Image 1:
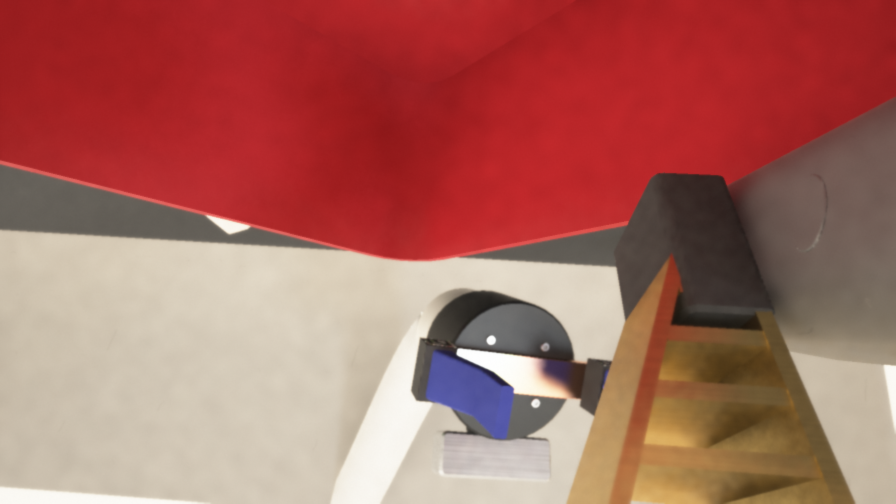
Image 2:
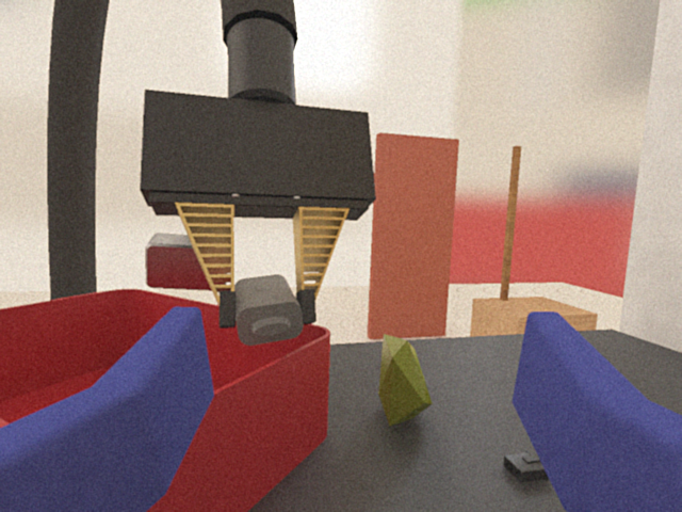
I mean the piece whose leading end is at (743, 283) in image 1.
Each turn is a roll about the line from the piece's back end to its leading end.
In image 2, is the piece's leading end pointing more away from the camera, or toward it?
toward
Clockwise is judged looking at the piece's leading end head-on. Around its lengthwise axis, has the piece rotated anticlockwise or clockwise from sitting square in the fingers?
anticlockwise
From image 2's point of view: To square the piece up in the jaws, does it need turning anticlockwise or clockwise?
clockwise
